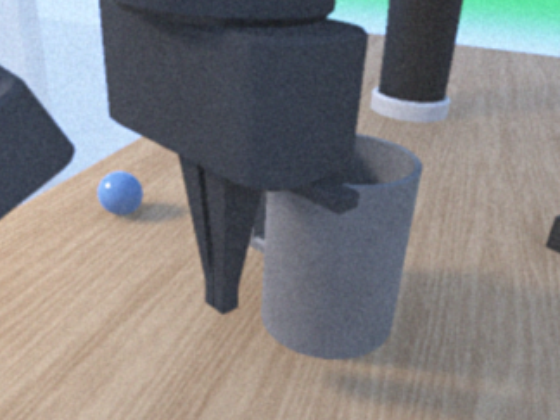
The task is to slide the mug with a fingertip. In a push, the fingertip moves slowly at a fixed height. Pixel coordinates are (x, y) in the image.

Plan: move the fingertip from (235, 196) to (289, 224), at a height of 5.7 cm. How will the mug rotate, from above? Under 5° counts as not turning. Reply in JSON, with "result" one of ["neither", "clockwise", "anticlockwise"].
{"result": "anticlockwise"}

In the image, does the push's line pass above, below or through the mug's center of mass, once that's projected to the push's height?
Below it

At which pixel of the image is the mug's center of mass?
(324, 246)

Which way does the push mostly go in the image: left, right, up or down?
right
